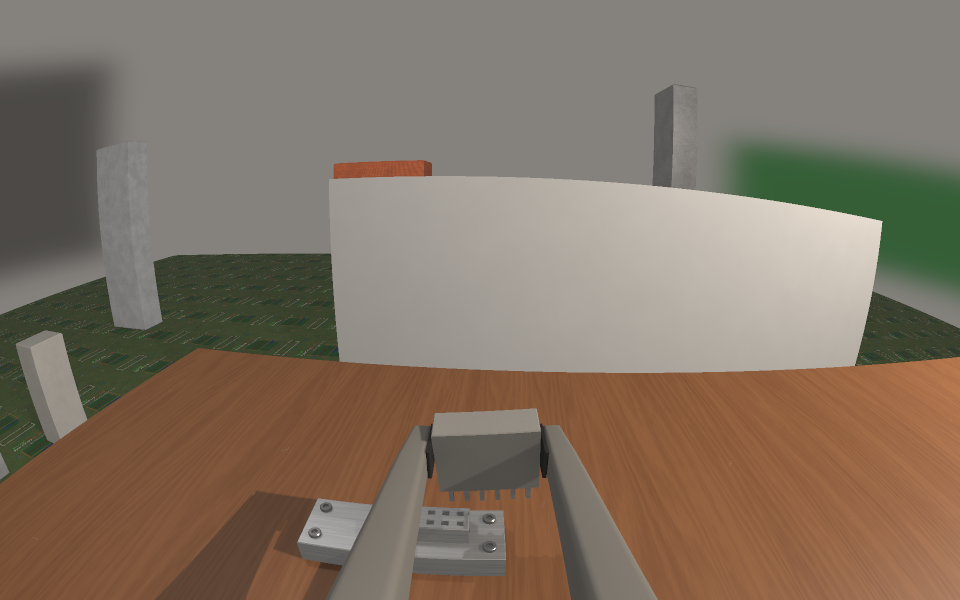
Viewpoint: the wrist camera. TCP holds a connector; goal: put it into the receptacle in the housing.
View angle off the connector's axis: 42°
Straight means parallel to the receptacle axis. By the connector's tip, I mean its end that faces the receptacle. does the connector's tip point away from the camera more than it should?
yes
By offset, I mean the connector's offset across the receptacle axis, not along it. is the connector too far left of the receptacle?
no
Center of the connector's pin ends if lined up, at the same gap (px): [422, 494]
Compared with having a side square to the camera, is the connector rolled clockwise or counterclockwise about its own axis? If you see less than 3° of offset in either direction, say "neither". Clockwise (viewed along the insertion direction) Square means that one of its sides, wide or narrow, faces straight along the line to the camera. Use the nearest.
neither
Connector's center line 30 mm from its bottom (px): [485, 426]
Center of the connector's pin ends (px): [489, 493]
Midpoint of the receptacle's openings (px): [423, 516]
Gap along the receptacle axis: 11 mm
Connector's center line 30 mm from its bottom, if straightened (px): [492, 419]
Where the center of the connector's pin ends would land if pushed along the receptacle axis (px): [489, 514]
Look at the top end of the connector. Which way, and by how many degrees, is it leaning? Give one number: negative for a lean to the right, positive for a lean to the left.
+4°
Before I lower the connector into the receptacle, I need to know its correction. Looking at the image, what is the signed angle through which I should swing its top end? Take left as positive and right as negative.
-4°
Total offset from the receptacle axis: 23 mm
